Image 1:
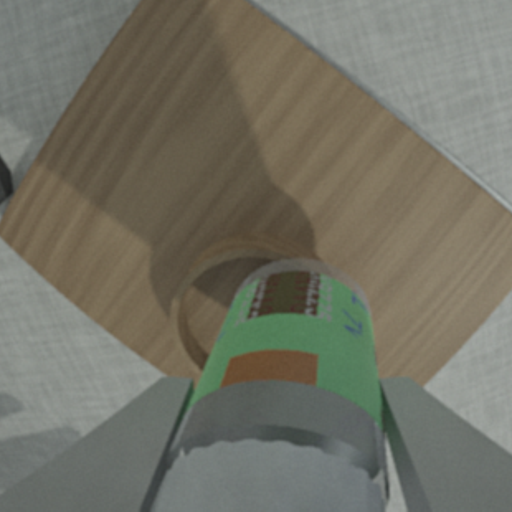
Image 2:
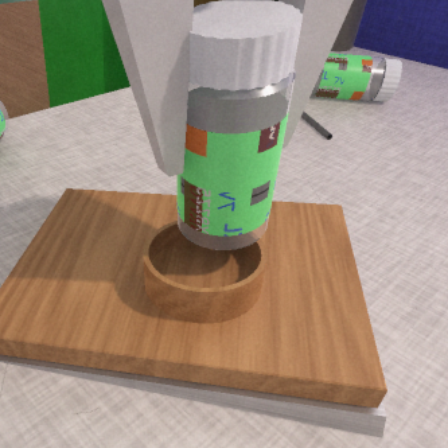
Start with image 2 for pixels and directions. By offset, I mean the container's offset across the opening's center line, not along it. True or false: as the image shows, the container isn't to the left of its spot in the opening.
True
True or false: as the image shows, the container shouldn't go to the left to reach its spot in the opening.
False
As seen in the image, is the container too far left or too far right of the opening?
Too far right
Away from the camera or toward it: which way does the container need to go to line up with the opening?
toward
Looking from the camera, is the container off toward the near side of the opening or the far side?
Far side
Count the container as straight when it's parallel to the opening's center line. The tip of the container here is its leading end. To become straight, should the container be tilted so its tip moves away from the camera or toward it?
It should be tilted so its tip moves toward the camera.
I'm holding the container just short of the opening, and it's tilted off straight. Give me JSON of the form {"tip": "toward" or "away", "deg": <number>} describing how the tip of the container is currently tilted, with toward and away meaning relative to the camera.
{"tip": "away", "deg": 6}
